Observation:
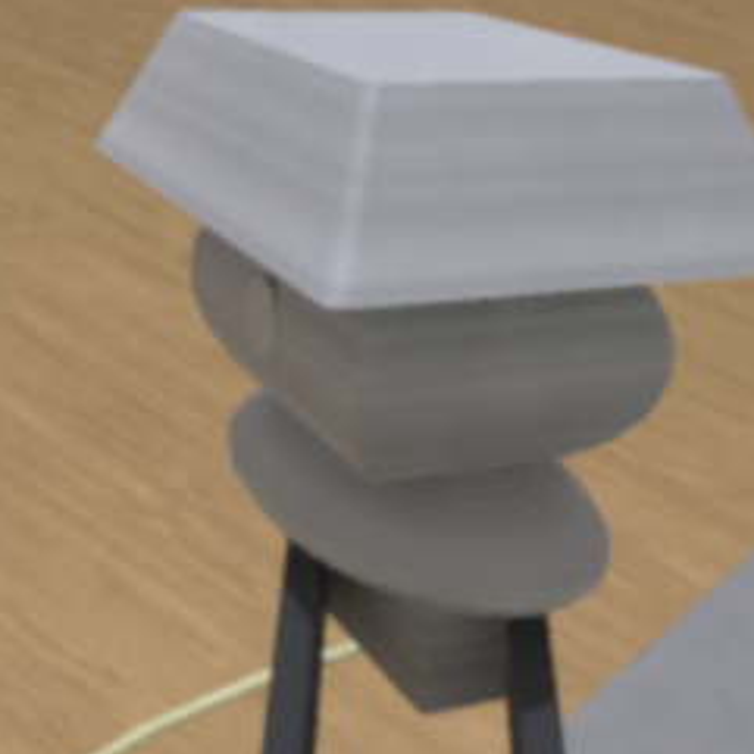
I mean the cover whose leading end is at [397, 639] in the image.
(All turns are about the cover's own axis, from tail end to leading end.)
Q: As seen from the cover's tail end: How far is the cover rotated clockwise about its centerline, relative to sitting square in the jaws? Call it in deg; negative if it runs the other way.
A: -26
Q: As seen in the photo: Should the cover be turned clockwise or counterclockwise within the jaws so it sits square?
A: clockwise
